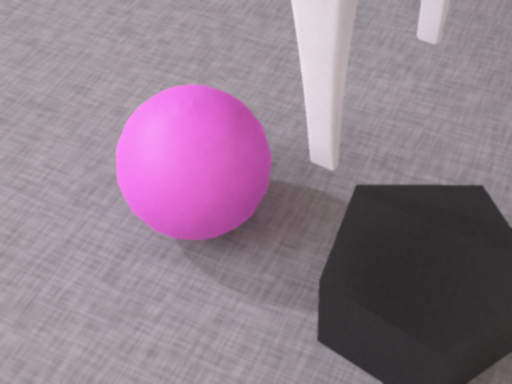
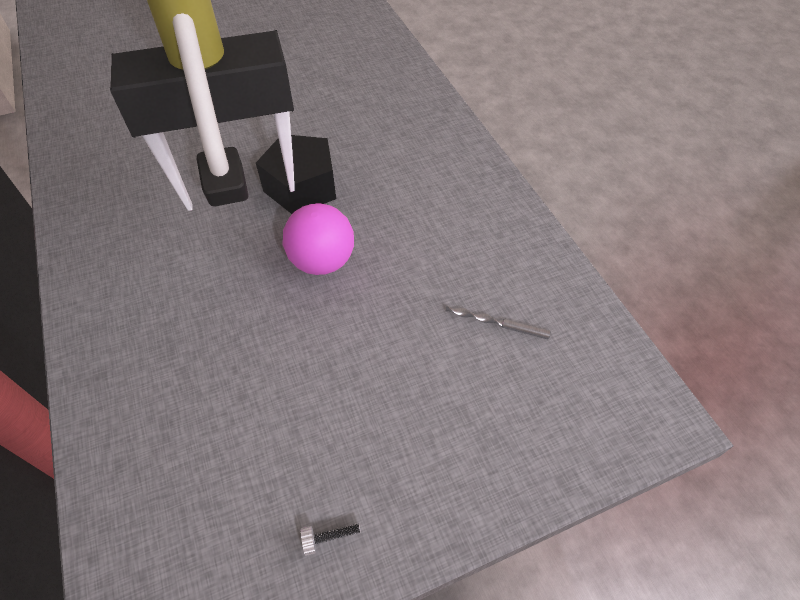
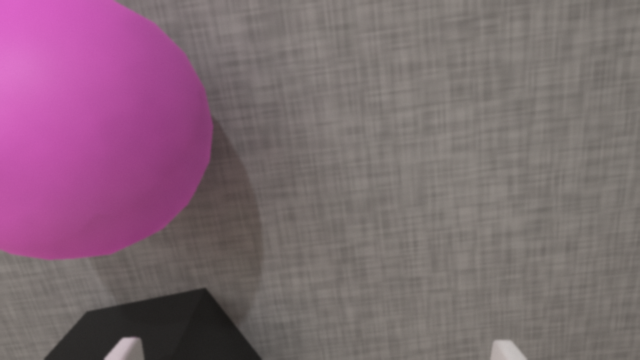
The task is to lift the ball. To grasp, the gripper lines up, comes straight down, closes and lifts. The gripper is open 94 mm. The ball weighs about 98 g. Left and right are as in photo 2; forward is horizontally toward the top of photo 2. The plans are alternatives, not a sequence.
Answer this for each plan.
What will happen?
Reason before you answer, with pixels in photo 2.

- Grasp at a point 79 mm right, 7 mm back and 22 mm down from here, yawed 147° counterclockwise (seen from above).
Open fingertips: (281, 207) and (368, 229)
Their height above the table: 29 mm
Way in: clear.
The fingers overlap it by 28 mm from their tips.
They only catch its edge, so the first finger pushes it aside.
Answer: A finger catches its edge, and pushes it aside.

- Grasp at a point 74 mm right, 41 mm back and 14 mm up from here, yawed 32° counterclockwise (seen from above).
Open fingertips: (272, 248) and (349, 192)
Their height above the table: 64 mm
Way in: clear.
The fingers overlap it by 4 mm from their tips.
They meet a corner or a slope.
That's too steep for friction to hold.
Answer: It slips out of the fingers as they lift.

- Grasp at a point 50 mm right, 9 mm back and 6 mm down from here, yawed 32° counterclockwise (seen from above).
Open fingertips: (255, 236) and (328, 184)
Their height above the table: 44 mm
Way in: clear.
Between the pads: nothing. They close 1 mm to the side of it.
Answer: The fingers miss it, and close on air.

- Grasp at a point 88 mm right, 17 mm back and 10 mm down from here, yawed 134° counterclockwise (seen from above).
Open fingertips: (292, 200) and (372, 236)
Their height above the table: 40 mm
Way in: clear.
The fingers overlap it by 22 mm from their tips.
They meet a corner or a slope.
That's too steep for friction to hold.
Answer: It slips out of the fingers as they lift.

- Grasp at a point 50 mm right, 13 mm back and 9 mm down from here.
Open fingertips: (244, 222) and (340, 204)
Their height above the table: 42 mm
Way in: clear.
The fingers overlap it by 13 mm from their tips.
They only catch its edge, so the first finger pushes it aside.
Answer: A finger catches its edge, and pushes it aside.

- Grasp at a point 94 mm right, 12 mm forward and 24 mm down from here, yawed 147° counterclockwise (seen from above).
Open fingertips: (298, 195) and (383, 217)
Their height above the table: 26 mm
Way in: a finger hits the pentagonal block at (297, 182).
Answer: A finger hits the pentagonal block on the way in.
